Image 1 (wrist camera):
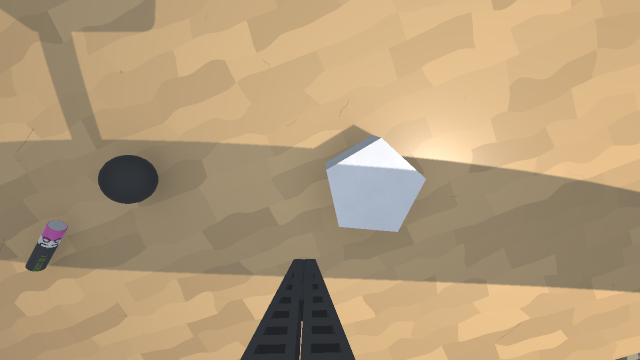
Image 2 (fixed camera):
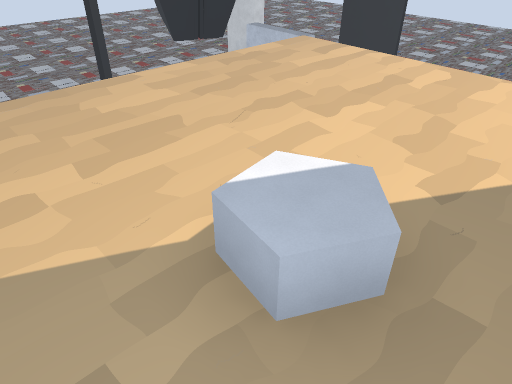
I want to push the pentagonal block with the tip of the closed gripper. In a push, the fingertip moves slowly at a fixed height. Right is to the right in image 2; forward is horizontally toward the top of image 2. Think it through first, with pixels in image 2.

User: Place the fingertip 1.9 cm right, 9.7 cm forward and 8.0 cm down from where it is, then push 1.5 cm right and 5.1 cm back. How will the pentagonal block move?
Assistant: Center of mass: (304, 225)
Path: (261, 145) to (297, 198)
Looking along the push, its line passes 0.1 cm right of the center of mass.
That leaves almost no lever to turn it.
Answer: It slides along with almost no turn.
